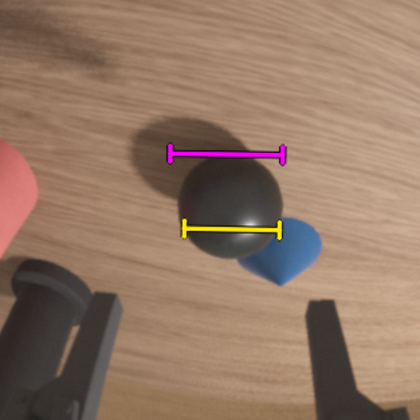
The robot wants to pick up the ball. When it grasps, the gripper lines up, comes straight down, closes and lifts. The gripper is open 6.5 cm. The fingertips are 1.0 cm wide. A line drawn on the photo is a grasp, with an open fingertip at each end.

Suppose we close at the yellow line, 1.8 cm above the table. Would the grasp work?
No.
